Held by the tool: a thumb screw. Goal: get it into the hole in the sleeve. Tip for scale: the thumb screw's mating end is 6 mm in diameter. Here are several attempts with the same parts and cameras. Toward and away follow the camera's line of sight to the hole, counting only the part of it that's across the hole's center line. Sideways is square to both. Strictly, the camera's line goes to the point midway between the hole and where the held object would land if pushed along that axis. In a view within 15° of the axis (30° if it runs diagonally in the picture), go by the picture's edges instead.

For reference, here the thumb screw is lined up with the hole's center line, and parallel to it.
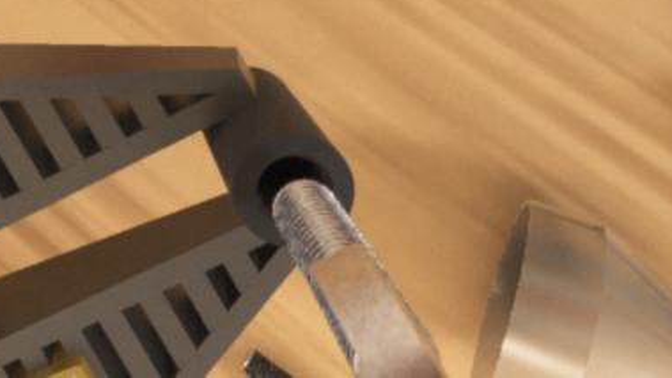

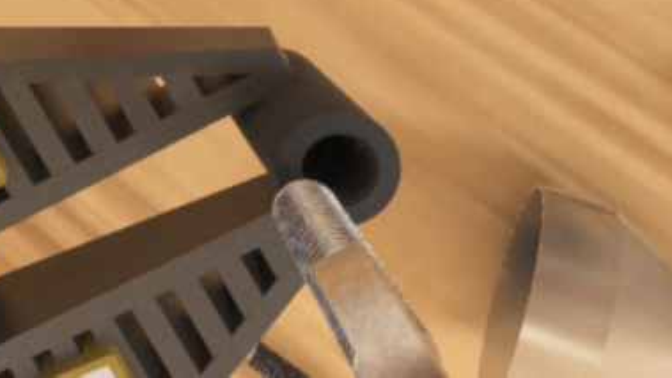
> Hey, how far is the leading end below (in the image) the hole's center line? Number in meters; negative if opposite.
0.0028

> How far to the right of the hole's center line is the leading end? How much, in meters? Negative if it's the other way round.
-0.0039
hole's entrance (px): (338, 170)
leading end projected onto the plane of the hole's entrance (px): (296, 197)

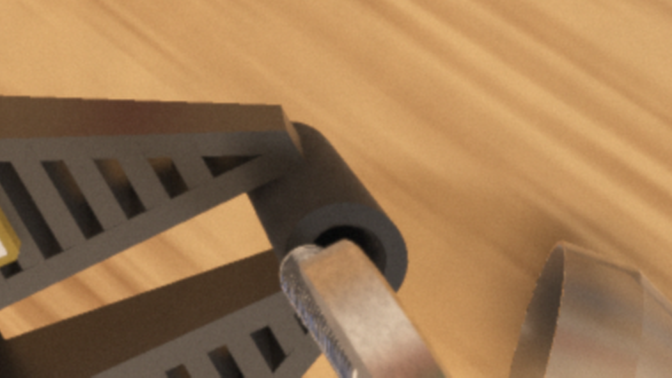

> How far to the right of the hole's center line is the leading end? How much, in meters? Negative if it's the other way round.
-0.0036
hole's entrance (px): (345, 260)
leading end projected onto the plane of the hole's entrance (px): (303, 261)

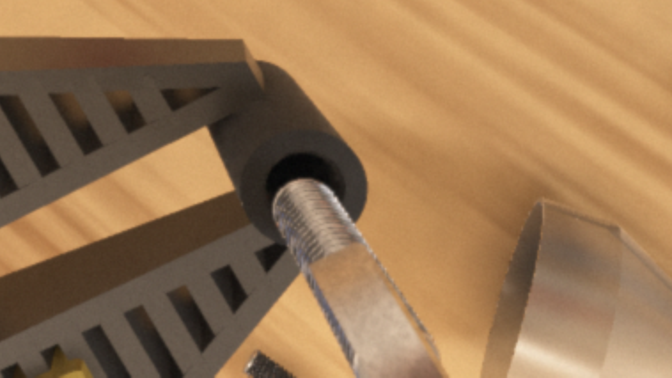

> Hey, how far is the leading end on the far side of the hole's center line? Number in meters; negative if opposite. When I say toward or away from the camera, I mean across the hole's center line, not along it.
0.0015
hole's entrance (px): (303, 189)
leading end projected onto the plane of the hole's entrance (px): (303, 207)

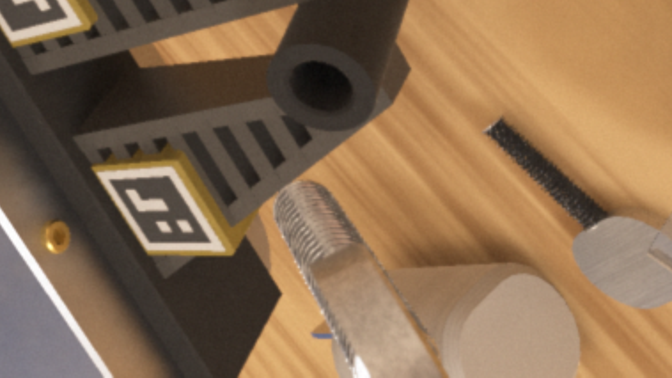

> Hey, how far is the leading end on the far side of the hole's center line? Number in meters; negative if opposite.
-0.0019

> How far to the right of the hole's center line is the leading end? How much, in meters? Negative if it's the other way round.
0.0027
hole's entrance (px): (319, 88)
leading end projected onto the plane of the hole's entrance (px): (349, 85)

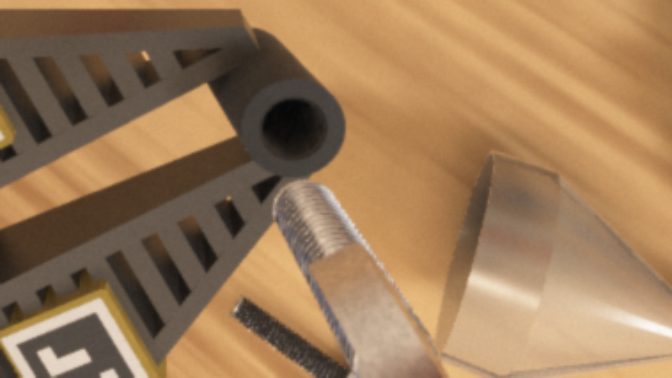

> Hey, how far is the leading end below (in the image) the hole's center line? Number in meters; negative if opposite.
0.0004

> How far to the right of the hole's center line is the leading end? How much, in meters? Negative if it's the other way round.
-0.0044
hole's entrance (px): (293, 128)
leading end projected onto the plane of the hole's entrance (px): (253, 131)

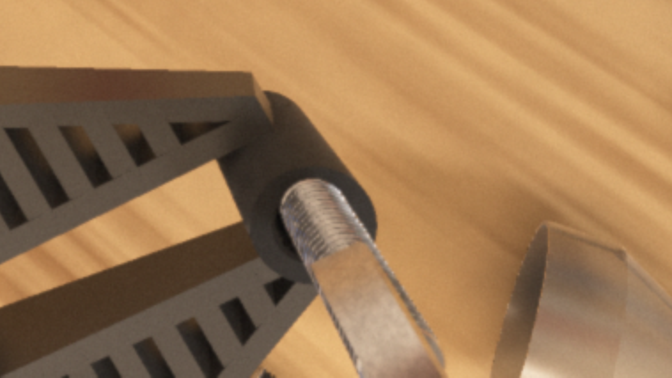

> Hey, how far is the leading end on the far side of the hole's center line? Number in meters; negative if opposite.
-0.0017
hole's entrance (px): (313, 225)
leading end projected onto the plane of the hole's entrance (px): (311, 207)

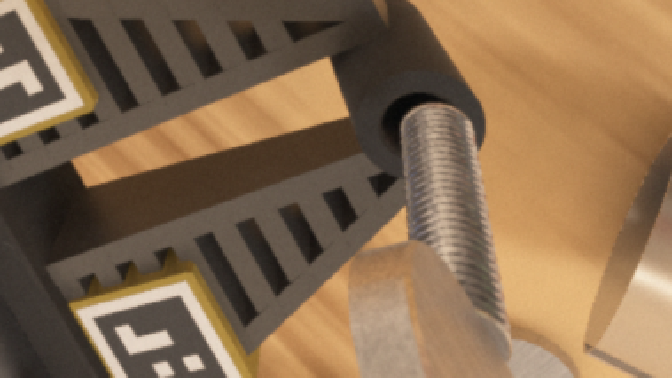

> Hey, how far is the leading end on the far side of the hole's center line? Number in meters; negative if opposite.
-0.0031
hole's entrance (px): (419, 126)
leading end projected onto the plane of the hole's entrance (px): (417, 95)
